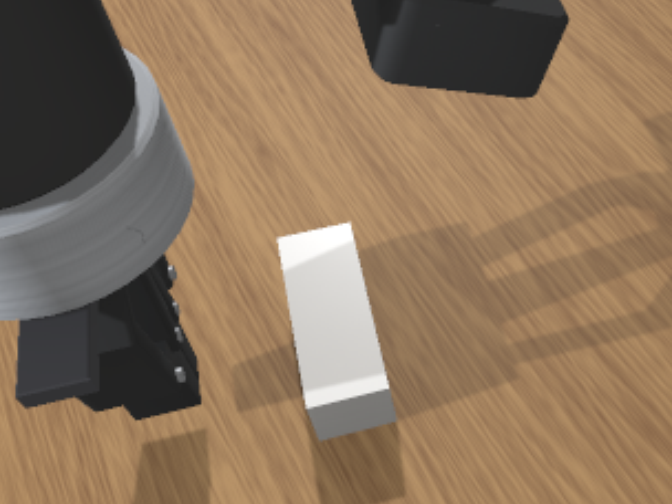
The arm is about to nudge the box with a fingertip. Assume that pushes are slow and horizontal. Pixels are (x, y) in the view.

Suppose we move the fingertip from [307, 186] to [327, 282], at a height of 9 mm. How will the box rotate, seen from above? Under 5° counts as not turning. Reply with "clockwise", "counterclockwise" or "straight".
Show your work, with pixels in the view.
In the view, it goes mostly down.
The center of mass is at [335, 326]. Projected to the push's height, it's at [336, 330].
The push's line passes through the center of mass.
Pushing down, through the center of mass, slides it with almost no turn.
Answer: straight
